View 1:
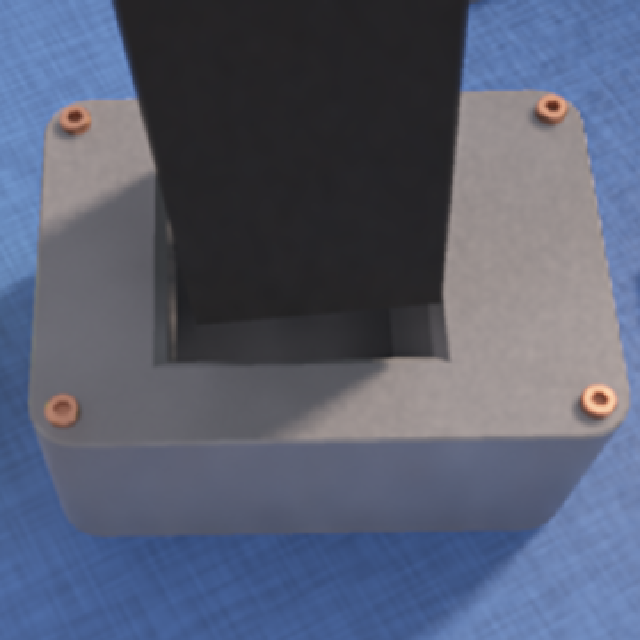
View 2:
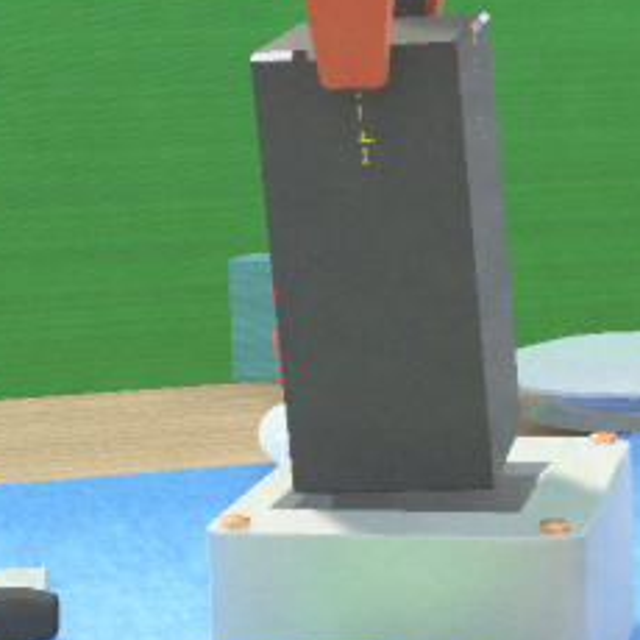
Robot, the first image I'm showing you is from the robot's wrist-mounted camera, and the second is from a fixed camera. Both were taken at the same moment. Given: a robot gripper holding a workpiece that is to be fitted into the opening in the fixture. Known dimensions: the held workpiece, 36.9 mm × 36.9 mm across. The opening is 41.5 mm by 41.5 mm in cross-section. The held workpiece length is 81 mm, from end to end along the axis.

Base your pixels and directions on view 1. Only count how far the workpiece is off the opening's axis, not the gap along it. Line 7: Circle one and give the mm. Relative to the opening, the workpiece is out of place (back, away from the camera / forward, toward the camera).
Back, away from the camera, 1 mm

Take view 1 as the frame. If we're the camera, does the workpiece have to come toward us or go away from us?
toward us

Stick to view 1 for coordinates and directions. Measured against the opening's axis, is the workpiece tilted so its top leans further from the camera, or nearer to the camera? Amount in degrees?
1 deg further

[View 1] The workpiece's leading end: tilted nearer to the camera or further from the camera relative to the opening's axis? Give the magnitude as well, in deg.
1 deg nearer

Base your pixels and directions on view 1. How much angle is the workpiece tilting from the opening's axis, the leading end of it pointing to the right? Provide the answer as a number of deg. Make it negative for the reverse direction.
7
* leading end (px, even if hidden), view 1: [311, 219]
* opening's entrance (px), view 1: [295, 241]
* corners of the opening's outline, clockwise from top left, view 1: [166, 141], [414, 136], [436, 351], [166, 356]
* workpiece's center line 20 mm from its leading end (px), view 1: [304, 125]
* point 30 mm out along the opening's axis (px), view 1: [308, 104]
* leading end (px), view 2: [411, 460]
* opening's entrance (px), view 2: [415, 484]
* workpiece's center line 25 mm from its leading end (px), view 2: [399, 331]
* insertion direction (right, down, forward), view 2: [0.03, 1.00, 0.06]
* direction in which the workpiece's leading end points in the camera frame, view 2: [0.09, 0.98, 0.17]
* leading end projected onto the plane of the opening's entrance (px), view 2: [412, 481]
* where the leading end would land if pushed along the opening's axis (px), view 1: [310, 235]
